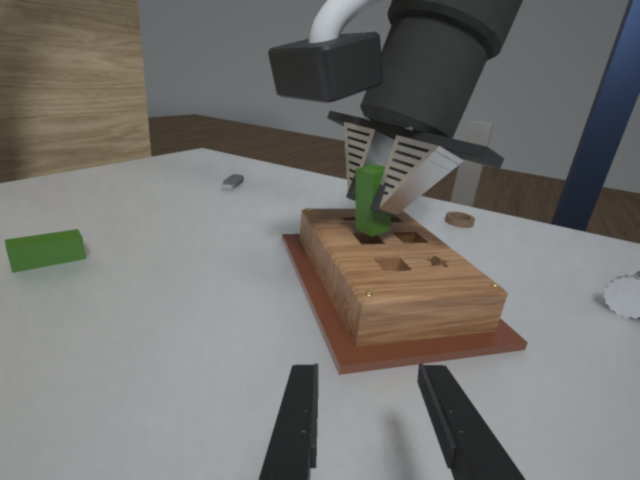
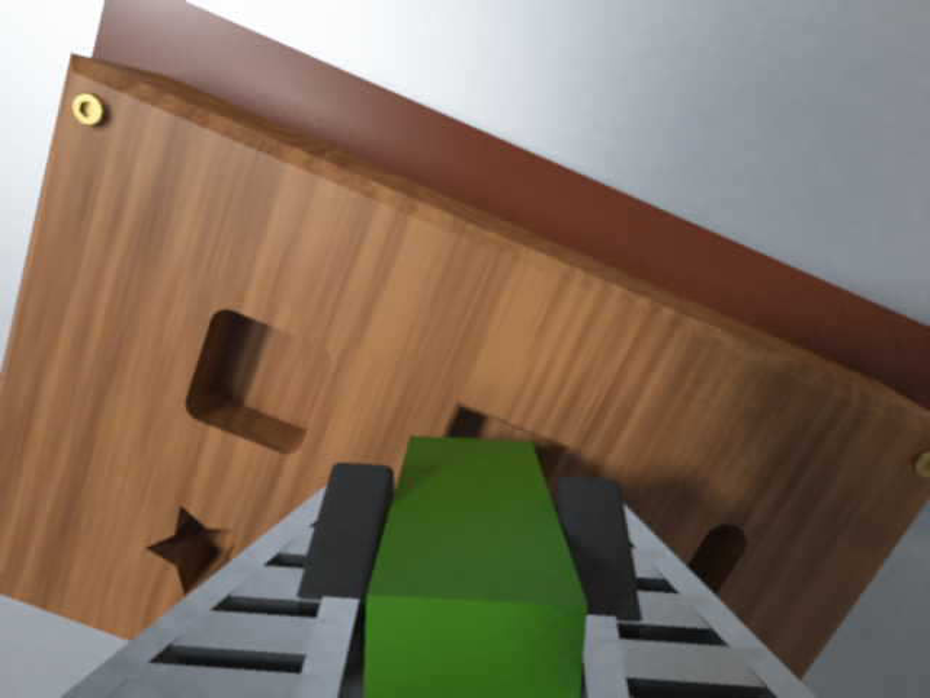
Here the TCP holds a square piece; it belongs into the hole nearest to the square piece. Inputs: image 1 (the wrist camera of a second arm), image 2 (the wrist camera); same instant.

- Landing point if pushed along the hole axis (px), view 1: (371, 240)
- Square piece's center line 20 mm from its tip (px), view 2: (468, 568)
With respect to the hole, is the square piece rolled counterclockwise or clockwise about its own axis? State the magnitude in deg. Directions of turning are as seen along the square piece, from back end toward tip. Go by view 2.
20° counterclockwise
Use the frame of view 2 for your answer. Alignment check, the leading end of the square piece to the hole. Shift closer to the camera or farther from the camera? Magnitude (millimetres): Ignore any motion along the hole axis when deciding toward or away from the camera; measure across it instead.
1.3 mm farther
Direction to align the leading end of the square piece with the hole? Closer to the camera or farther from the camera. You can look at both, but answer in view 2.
Farther
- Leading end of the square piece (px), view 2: (467, 496)
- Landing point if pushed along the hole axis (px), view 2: (469, 468)
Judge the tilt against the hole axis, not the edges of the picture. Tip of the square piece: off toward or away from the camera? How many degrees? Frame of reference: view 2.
Away, 7°
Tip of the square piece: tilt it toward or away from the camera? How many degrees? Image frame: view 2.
Toward, 7°
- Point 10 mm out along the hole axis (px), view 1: (371, 224)
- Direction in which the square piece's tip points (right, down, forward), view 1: [0.03, 0.90, 0.44]
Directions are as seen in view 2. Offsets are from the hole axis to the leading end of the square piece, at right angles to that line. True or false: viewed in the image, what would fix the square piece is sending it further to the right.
True
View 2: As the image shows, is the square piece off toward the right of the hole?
No
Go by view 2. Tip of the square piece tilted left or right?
Left
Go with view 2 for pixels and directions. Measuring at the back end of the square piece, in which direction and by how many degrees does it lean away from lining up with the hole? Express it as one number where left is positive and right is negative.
-2°
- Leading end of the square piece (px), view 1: (372, 229)
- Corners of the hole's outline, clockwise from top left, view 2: (460, 407), (565, 450), (519, 542), (418, 502)
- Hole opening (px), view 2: (490, 476)
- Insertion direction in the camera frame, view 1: [-0.09, 0.91, 0.40]
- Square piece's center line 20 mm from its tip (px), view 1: (373, 200)
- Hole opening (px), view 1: (369, 238)
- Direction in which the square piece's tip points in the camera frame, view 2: [0.00, -0.16, 0.99]
